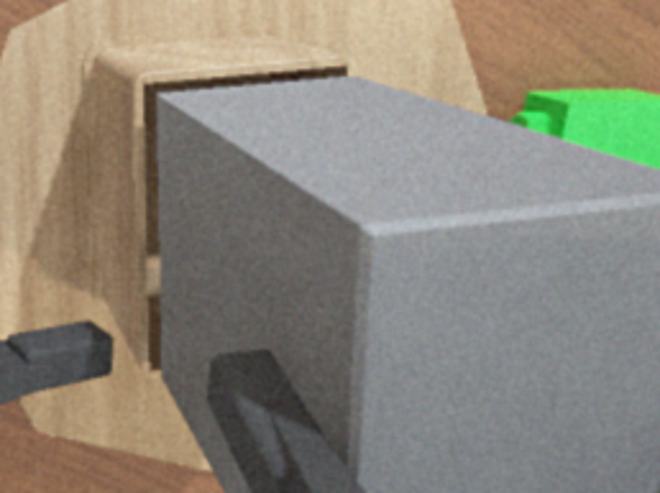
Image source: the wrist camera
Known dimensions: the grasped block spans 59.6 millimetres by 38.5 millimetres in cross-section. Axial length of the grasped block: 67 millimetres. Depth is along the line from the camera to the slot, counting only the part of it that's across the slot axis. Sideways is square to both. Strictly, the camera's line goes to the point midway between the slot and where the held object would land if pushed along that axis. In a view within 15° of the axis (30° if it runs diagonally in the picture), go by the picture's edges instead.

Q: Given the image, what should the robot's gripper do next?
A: It's lined up and straight, so push it straight in.
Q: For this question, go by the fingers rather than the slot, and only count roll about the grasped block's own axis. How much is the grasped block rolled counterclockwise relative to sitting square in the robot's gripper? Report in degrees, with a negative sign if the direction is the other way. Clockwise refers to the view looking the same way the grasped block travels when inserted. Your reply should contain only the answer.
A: 0
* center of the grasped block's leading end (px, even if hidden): x=253, y=231
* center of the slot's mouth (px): x=244, y=224
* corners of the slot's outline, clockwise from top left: x=143, y=83, x=348, y=64, x=334, y=349, x=149, y=371
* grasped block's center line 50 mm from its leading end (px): x=415, y=373
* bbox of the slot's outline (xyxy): [143, 64, 348, 371]
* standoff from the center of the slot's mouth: 0.40 cm
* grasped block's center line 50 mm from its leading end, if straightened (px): x=416, y=373
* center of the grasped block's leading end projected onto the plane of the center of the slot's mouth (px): x=244, y=224
